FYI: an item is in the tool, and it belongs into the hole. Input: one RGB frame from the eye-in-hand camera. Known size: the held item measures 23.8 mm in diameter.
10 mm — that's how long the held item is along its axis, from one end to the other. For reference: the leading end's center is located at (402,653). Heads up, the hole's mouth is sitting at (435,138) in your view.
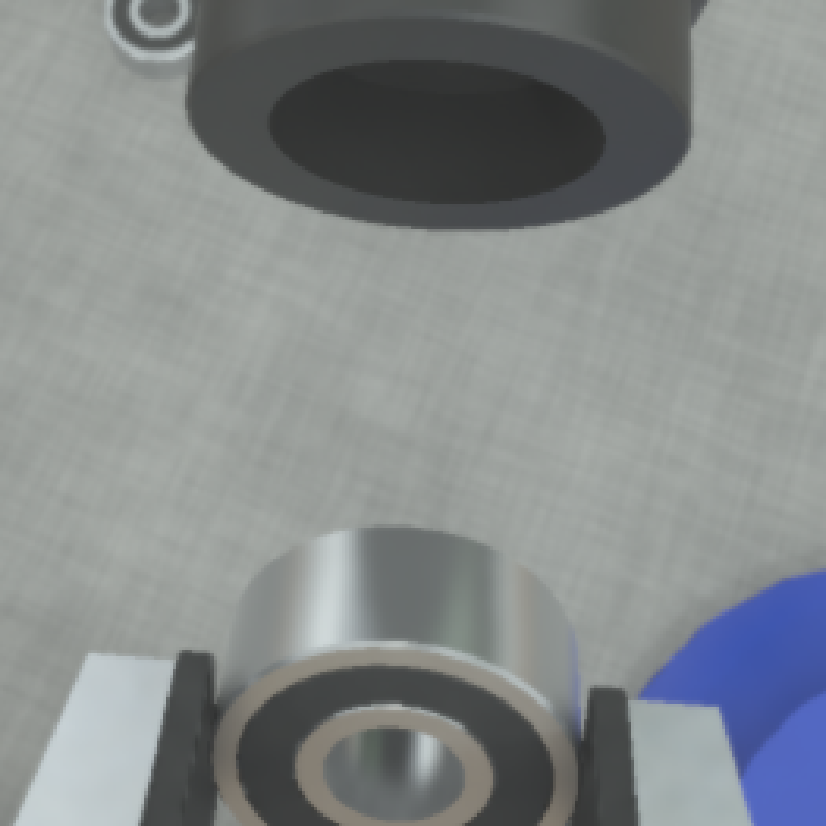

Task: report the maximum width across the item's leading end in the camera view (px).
348

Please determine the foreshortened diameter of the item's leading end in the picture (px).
240

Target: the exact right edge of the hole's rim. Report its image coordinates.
(604,148)

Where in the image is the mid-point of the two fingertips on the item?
(396,744)

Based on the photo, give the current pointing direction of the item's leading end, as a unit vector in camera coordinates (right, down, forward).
[0.08, -0.49, 0.87]

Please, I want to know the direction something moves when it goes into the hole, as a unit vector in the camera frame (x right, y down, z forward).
[0.08, -0.88, 0.47]

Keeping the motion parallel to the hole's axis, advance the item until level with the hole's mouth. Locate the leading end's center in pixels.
(429,202)

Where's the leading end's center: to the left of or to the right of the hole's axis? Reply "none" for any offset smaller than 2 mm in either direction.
none

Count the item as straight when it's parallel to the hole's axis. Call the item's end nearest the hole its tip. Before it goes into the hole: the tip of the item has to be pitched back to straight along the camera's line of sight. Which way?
Toward the lens

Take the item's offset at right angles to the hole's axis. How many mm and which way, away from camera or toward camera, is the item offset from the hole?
11.8 mm away from the camera.

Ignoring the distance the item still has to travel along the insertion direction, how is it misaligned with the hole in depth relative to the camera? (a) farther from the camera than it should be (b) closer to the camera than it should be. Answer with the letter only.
a

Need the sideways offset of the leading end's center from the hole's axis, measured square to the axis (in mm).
11.8
